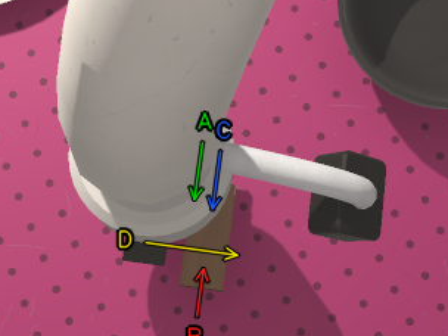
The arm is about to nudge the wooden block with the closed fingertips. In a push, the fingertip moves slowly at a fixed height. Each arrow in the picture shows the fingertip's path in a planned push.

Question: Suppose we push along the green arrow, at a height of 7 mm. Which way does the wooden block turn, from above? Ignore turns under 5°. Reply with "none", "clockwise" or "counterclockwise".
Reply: counterclockwise
